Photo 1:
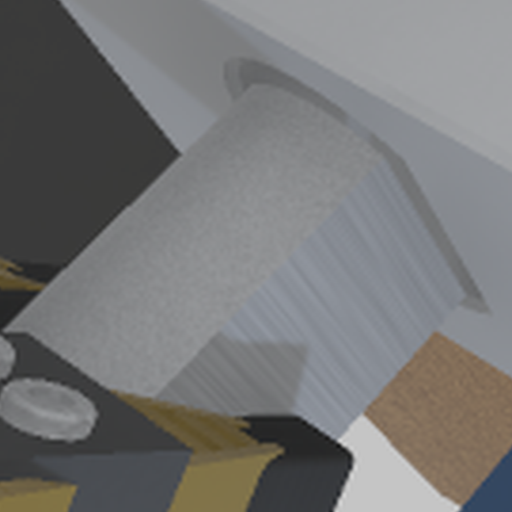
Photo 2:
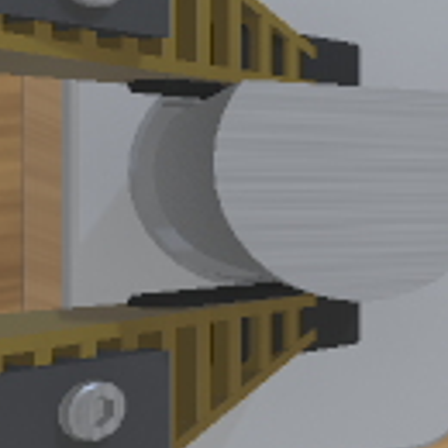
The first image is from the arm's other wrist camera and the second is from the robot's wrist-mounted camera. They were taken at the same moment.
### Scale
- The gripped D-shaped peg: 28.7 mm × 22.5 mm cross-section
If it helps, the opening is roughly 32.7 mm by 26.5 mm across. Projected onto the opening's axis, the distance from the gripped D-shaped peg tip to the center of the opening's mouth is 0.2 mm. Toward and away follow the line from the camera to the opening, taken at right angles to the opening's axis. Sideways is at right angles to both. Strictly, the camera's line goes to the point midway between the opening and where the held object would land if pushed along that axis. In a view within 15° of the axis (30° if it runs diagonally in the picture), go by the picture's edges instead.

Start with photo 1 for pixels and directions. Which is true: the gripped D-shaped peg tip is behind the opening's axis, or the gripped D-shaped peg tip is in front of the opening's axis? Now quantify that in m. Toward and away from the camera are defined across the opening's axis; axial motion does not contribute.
0.0000 m

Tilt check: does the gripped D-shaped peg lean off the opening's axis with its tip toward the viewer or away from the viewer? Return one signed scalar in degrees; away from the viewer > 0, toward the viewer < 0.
0
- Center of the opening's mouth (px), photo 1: [368, 194]
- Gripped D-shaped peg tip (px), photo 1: [367, 195]
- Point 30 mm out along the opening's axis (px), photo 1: [146, 428]
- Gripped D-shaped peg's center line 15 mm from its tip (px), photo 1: [260, 308]
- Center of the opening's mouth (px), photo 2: [265, 173]
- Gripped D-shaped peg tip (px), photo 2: [265, 173]
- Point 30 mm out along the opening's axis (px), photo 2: [309, 169]
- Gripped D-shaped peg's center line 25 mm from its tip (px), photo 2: [301, 170]
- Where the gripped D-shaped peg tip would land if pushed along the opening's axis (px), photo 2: [265, 173]
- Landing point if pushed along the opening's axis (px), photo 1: [368, 194]

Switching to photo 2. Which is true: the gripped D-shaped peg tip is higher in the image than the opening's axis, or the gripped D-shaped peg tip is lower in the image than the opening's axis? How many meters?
0.0000 m

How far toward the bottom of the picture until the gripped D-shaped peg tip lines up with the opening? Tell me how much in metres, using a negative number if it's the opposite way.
0.0000
